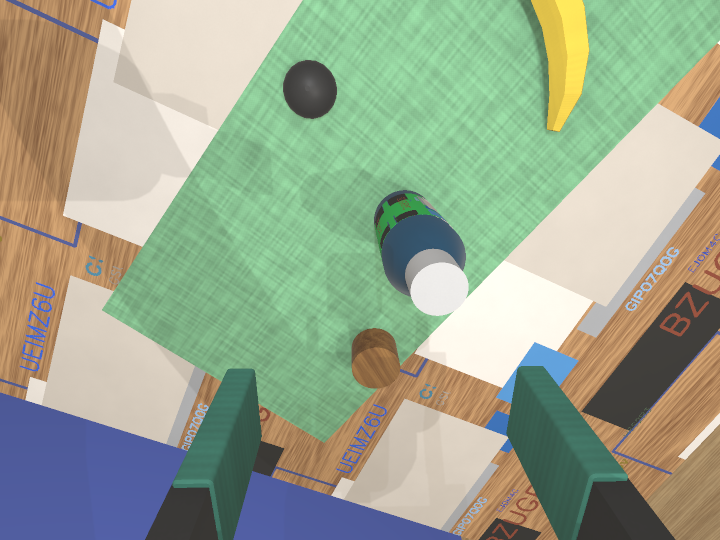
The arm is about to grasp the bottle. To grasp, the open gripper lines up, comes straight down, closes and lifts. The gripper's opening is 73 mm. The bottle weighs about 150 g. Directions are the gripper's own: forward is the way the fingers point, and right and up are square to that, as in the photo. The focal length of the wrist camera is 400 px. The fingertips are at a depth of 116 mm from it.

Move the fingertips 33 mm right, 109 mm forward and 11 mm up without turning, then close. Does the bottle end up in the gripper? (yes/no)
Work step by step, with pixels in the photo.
Open fingertips: (362, 249) and (498, 248)
Their height above the table: 111 mm
Way in: clear.
The fingers overlap it by 28 mm from their tips.
Width at the pads: 32 mm
Once gripped, the pads press on it about 30° from head-on.
Weight: about 150 g
Center of mass: (414, 241), 8 mm horizontally from the middle of where it's gripped
The pads can hold that.
Answer: yes
